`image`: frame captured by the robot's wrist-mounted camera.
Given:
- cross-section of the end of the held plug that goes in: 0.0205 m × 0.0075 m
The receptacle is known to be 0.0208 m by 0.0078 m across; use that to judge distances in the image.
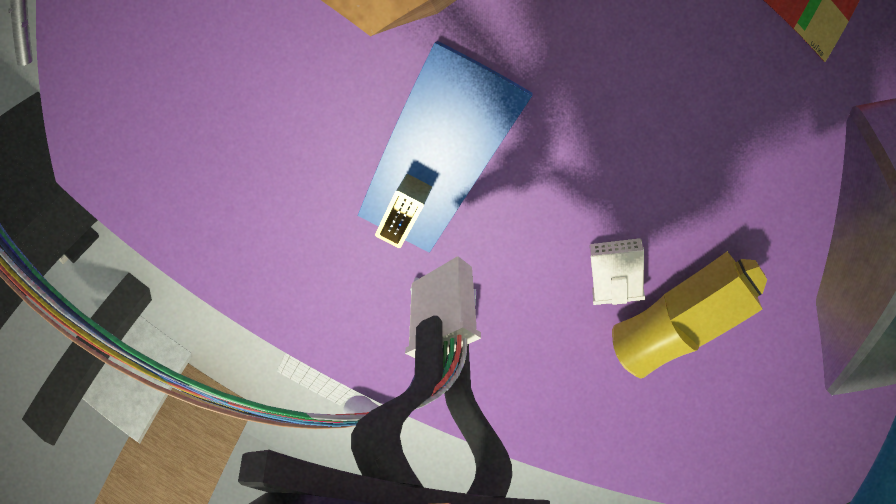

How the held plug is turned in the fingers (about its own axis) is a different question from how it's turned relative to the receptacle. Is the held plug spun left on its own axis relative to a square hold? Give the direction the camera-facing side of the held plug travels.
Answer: yes
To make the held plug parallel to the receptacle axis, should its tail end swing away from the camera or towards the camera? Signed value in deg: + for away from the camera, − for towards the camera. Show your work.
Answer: Leading end at (441, 275)
10 mm back along its center line: (441, 300)
If it were straight, that would be at (433, 297)
The difference has a component of 0.3 px away from the camera
At about 2.1 px/mm, that's 0.3 / 2.1 = 0.1 mm
Its tail end leans asin(0.1 / 10) = 1° that way, so its leading end points towards the camera
Final answer: -1
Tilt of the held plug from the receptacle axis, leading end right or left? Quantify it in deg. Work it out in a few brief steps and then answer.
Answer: Leading end at (441, 275)
10 mm back along its center line: (441, 300)
If it were straight, that would be at (433, 297)
The difference has a component of 8.1 px right
At about 3.22 px/mm, that's 8.1 / 3.22 = 2.5 mm
Its tail end leans asin(2.5 / 10) = 14° that way, so its leading end points left
Final answer: left, 14°
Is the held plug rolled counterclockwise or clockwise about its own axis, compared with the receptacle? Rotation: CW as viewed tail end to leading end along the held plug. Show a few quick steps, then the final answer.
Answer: Across its leading end, its midline runs from (418, 288) to (465, 261)
Matched to the receptacle, that would run from (428, 292) to (455, 255)
So it's rolled about 24° clockwise
Final answer: clockwise
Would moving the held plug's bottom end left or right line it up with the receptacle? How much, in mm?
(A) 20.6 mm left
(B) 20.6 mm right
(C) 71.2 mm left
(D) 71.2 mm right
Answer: A
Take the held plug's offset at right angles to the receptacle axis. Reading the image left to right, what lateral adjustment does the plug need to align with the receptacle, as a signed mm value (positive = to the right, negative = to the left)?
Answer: -20.6 mm
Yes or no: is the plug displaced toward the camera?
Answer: No
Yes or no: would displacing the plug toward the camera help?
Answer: Yes
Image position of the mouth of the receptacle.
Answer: (398, 221)
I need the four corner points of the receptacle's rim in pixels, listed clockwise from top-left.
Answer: (398, 194), (419, 205), (397, 244), (379, 234)
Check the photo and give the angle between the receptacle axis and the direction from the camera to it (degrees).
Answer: 41°
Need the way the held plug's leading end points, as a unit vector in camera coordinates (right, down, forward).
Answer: [-0.02, -0.73, 0.68]
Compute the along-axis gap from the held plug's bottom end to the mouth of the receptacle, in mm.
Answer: 15.4 mm
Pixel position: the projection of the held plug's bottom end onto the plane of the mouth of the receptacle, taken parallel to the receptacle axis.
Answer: (450, 245)
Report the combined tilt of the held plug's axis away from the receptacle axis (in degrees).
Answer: 15°
